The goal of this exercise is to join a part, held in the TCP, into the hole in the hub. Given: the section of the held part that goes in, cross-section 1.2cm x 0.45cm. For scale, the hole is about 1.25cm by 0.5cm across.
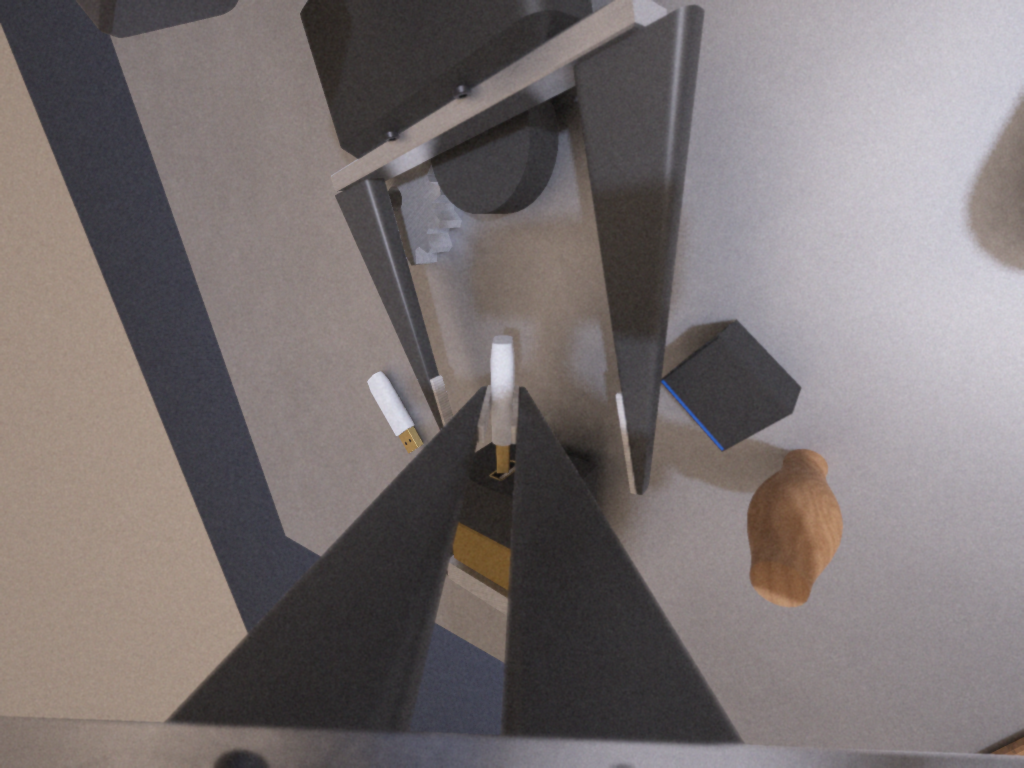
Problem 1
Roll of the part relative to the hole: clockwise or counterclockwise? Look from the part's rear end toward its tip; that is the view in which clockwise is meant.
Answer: Counterclockwise
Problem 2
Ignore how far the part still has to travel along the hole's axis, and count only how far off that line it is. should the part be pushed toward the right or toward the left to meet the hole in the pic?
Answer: toward the right
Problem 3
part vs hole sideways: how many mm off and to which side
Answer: 1 mm, left
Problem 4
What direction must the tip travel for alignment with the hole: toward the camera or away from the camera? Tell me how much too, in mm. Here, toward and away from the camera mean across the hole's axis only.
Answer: Away, 1 mm
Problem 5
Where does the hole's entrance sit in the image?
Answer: (506, 470)
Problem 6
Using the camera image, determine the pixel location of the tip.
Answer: (503, 464)
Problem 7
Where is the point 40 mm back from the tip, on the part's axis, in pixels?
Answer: (502, 364)
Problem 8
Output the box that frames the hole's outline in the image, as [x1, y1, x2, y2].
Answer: [490, 461, 521, 479]
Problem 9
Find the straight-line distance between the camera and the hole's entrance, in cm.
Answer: 16.6 cm
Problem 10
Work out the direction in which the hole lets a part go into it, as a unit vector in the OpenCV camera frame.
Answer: [0.03, 0.93, 0.36]
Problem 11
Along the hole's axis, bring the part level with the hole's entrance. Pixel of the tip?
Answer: (504, 471)
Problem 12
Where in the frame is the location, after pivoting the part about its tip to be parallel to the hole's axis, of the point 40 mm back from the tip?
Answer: (499, 364)
